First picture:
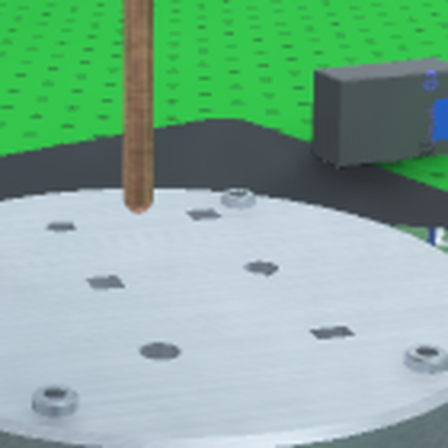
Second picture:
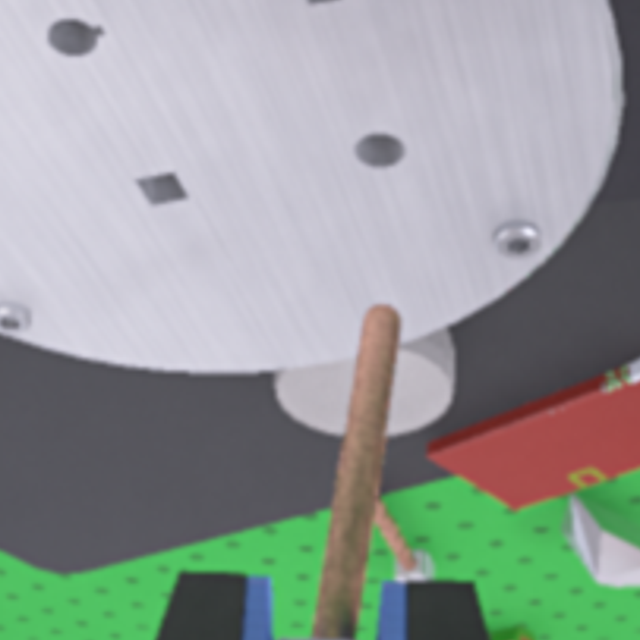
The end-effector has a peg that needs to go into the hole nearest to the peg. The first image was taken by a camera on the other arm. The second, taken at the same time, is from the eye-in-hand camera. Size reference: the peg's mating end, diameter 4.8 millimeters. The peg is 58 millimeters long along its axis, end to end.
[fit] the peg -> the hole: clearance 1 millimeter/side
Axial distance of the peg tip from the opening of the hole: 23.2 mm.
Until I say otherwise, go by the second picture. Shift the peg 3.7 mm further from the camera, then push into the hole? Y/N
No. That move goes the wrong way. Swing the peg's back end 7 degrees to the right, pivoting on its tip. Shift the peg 3.7 mm nearer to the camera. Then slide it straight in.
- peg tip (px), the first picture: [138, 213]
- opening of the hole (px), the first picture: [159, 351]
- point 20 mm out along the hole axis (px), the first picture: [161, 231]
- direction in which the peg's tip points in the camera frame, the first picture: [0.00, 1.00, 0.09]
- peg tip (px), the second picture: [384, 307]
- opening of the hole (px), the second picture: [379, 150]
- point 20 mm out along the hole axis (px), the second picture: [379, 268]
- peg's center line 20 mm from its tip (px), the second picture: [363, 448]
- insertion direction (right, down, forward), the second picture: [0.04, -0.90, 0.43]
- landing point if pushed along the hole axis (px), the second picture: [384, 169]
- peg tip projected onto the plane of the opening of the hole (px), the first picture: [137, 353]
